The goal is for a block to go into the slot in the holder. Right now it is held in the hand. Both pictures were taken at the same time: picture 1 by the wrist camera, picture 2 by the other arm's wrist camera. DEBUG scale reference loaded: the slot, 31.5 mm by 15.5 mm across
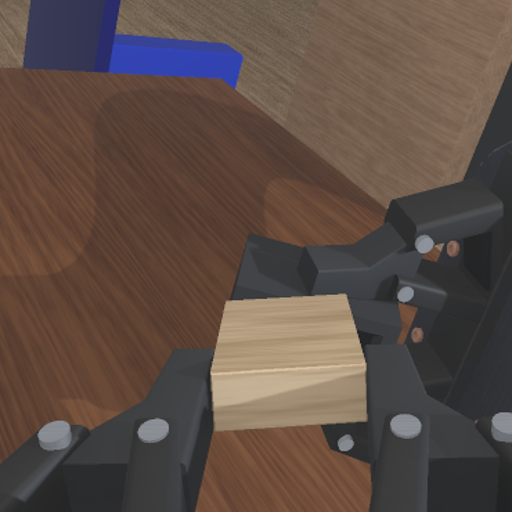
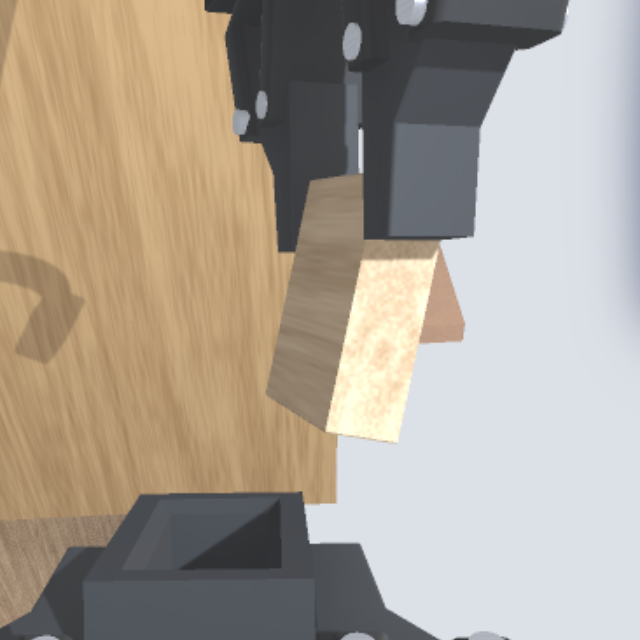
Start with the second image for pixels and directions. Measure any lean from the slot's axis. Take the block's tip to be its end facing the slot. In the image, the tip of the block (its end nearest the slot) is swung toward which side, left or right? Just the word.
left

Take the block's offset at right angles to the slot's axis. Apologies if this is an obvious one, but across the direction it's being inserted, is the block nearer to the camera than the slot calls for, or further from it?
further

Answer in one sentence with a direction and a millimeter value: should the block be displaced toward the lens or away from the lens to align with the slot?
It should be displaced 8.4 mm toward the lens.

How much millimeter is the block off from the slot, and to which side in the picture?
16.9 mm to the right

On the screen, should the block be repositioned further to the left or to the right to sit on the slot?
It should be repositioned further to the left.
